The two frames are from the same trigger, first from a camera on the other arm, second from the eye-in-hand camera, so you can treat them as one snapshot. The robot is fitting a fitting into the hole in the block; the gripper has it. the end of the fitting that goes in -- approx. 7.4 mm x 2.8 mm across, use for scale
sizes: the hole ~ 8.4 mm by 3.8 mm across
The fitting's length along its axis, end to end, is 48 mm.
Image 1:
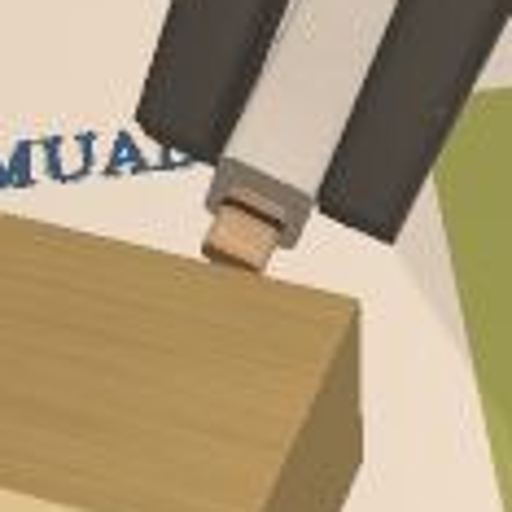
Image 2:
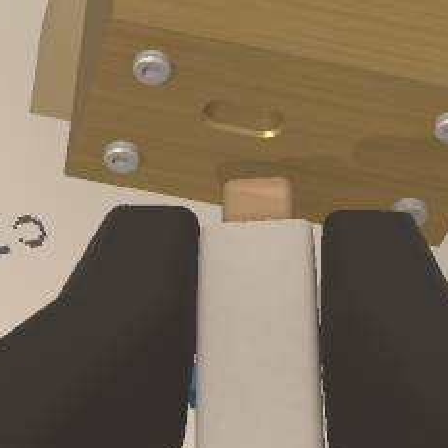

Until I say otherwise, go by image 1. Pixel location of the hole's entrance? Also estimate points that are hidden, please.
[212, 335]

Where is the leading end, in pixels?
[231, 262]

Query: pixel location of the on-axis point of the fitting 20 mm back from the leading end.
[290, 133]

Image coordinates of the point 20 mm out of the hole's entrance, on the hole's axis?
[278, 204]

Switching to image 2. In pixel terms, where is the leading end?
[257, 186]

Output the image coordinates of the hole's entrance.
[243, 118]

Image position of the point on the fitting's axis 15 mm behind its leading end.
[259, 303]

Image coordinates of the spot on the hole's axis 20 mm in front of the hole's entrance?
[238, 267]

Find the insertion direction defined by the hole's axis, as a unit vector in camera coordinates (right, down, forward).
[0.04, -0.68, 0.73]

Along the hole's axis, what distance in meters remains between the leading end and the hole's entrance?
0.0097 m

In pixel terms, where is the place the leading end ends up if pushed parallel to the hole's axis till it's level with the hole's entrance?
[259, 117]

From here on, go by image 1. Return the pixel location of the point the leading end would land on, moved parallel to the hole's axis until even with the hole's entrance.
[197, 327]

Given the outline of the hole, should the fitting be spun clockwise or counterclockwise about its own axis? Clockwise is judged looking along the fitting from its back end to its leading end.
clockwise

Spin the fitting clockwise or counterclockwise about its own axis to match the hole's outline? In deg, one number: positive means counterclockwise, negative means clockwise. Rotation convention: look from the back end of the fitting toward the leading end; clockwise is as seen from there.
-19

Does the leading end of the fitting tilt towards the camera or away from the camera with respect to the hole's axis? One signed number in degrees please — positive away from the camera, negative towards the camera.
1

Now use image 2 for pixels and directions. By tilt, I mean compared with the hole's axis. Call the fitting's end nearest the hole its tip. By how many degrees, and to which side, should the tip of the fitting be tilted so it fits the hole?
2° to the right

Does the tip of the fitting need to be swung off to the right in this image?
Yes.
